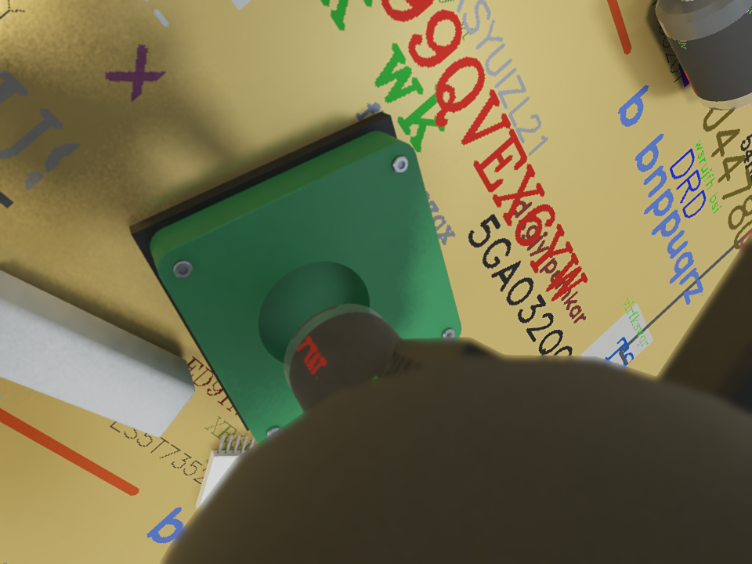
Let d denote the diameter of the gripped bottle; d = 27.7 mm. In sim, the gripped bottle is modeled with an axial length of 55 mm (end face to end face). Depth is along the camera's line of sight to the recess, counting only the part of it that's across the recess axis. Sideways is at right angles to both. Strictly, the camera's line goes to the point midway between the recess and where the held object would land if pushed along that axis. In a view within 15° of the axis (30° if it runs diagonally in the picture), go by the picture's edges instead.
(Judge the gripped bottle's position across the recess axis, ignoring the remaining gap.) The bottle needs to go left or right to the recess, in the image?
Right
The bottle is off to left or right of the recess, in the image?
Left
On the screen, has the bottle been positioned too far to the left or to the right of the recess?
It has been positioned too far to the left.
